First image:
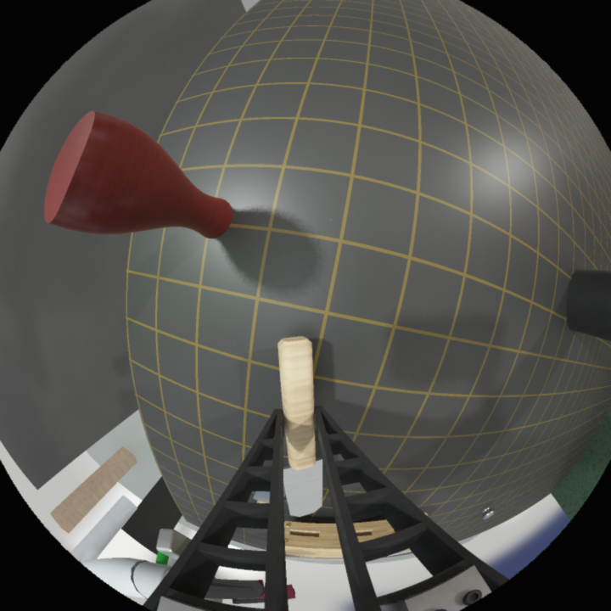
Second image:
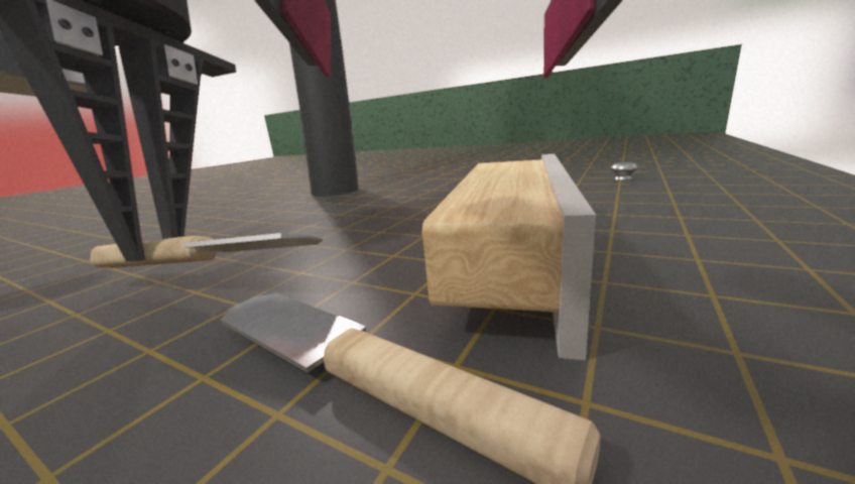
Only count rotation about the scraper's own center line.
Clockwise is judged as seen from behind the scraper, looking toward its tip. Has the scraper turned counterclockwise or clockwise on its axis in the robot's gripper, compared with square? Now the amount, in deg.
Counterclockwise, 16 deg

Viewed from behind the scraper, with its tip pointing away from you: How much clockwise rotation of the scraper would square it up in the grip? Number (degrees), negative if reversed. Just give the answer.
16

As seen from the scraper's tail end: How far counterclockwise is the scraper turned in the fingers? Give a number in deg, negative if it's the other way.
16
